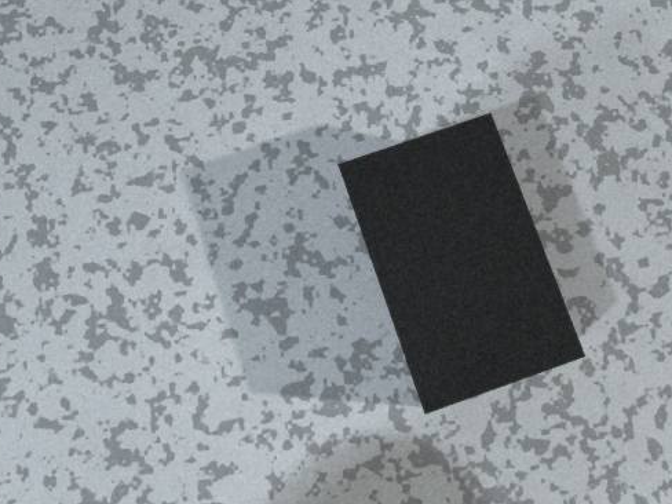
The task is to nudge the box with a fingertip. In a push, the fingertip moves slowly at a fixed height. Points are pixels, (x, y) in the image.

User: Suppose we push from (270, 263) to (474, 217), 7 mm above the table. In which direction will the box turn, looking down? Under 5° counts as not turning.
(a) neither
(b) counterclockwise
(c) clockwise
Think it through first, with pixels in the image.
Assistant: In the image, it goes mostly right.
The center of mass is at (455, 269). Projected to the push's height, it's at (453, 275).
The push's line passes above the center of mass.
Pushing right, above the center of mass, turns it clockwise.
Answer: c
